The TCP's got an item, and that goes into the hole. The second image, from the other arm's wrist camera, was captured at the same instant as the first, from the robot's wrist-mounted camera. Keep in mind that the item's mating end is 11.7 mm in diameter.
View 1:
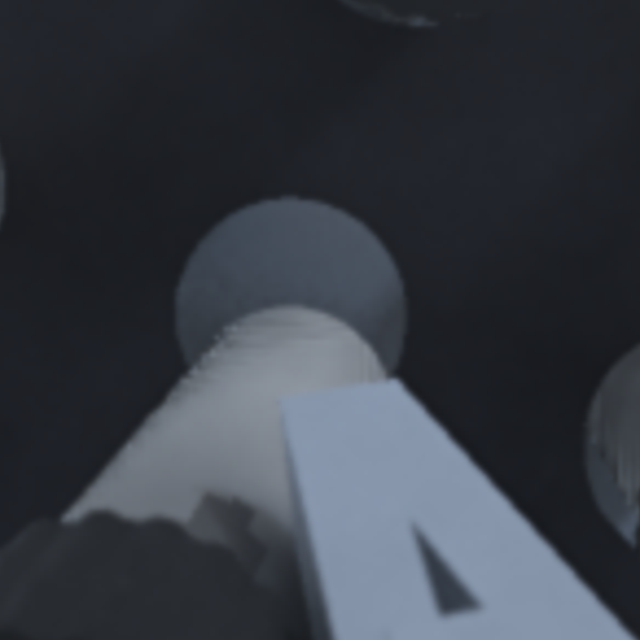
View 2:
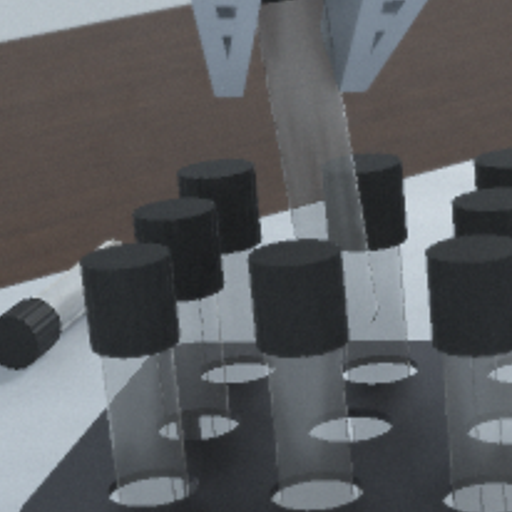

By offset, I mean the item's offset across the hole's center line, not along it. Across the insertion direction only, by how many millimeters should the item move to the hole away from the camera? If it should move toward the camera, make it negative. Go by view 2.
+2.7 mm

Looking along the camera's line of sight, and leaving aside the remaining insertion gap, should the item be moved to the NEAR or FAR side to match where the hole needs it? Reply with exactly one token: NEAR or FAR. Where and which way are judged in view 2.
FAR

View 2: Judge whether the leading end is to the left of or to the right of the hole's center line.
right

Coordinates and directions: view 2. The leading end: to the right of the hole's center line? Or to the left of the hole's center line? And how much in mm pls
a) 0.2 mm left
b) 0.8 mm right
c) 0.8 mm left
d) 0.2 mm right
b

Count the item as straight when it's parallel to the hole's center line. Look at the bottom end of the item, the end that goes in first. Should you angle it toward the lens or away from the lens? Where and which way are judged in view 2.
toward

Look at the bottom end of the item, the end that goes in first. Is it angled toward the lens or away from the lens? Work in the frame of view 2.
away
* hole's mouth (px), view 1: x=290, y=317
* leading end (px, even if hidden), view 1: x=292, y=409
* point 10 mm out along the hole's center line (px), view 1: x=286, y=336
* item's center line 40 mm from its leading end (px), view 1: x=186, y=597
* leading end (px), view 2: x=345, y=319
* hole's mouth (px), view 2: x=350, y=424
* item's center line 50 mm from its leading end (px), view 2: x=294, y=34
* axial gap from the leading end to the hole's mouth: 20.2 mm
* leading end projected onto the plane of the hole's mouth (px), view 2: x=355, y=430
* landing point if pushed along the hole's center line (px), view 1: x=299, y=360
